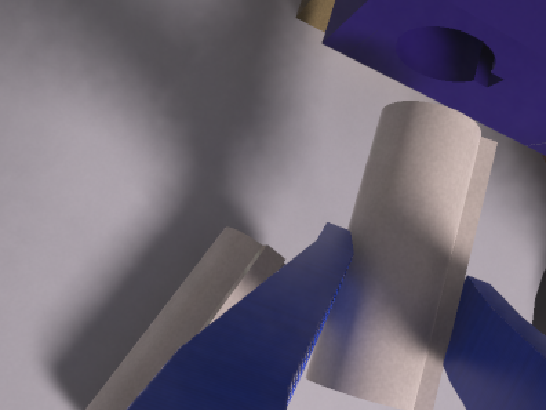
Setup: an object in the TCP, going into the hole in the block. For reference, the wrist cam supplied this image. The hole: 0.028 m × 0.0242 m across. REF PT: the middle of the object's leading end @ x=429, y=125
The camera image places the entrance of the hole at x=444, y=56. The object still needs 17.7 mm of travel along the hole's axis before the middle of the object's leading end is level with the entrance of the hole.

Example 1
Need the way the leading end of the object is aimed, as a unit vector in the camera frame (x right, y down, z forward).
[0.28, -0.94, 0.18]
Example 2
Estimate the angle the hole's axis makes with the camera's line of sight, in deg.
60°
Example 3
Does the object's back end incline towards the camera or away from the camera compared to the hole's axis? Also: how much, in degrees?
0°
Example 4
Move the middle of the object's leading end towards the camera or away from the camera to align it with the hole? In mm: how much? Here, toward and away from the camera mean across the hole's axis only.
Towards, 0.5 mm
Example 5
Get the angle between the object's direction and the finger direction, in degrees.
66°
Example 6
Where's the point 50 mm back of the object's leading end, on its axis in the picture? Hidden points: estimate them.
x=374, y=333
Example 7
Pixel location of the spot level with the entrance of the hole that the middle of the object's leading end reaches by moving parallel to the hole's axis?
x=447, y=58
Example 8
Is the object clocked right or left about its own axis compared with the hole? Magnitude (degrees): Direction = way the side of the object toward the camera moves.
Left, 15°
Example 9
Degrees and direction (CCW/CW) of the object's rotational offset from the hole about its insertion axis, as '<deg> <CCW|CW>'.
15 CCW
